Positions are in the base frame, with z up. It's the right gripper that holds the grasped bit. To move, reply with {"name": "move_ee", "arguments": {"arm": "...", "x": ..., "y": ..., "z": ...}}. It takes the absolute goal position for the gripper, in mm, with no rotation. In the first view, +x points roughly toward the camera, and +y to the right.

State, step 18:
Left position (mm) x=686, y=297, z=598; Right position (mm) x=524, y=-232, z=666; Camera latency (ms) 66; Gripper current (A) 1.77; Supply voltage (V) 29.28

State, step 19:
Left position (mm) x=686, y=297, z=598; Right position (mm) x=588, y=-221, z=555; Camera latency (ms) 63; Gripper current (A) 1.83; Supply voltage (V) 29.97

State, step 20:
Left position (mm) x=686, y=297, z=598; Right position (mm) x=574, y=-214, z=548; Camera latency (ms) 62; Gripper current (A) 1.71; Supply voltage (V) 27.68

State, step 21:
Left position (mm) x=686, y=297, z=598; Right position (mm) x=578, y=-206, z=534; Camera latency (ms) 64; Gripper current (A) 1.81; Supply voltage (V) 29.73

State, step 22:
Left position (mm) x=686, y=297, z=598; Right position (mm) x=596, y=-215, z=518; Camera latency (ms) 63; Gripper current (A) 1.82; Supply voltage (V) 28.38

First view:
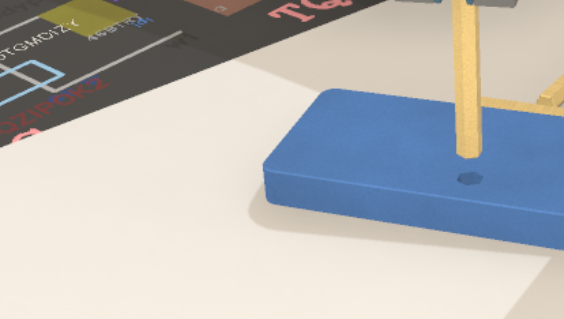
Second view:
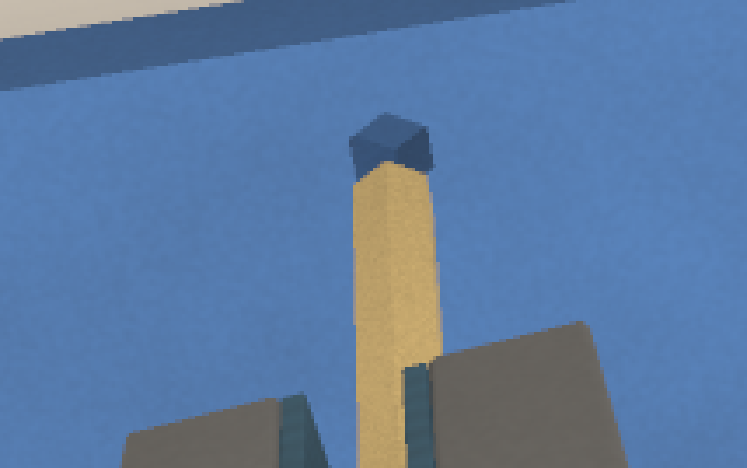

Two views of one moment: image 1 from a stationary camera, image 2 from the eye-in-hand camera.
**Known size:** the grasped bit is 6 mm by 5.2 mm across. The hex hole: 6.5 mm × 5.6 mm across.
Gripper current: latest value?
1.82 A
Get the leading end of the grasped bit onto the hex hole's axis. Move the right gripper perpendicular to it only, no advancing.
{"name": "move_ee", "arguments": {"arm": "right", "x": 596, "y": -215, "z": 518}}
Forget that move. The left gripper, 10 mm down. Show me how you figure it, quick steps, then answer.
Now at x=686, y=297, z=598
Move by x=0, y=0, z=-10
x: 686 + 0 = 686
y: 297 + 0 = 297
z: 598 - 10 = 588
So: {"name": "move_ee", "arguments": {"arm": "left", "x": 686, "y": 297, "z": 588}}
